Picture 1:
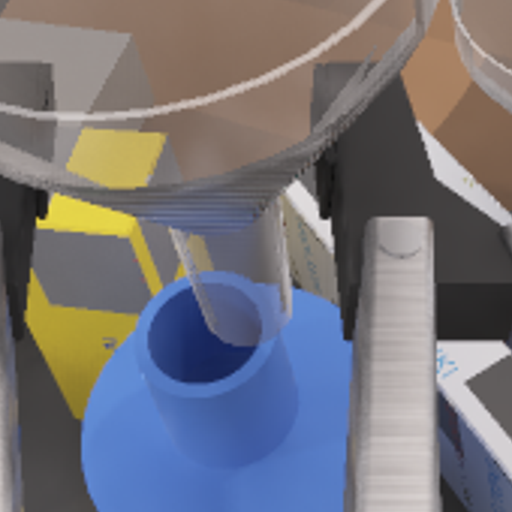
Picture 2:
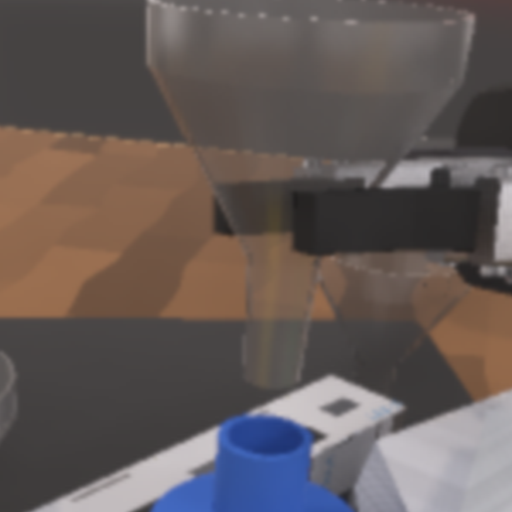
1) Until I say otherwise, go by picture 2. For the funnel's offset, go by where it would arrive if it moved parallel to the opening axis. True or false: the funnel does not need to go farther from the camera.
True
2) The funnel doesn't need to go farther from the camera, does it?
No, it doesn't.
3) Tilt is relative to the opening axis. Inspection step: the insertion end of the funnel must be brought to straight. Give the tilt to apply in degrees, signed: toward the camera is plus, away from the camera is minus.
-3°
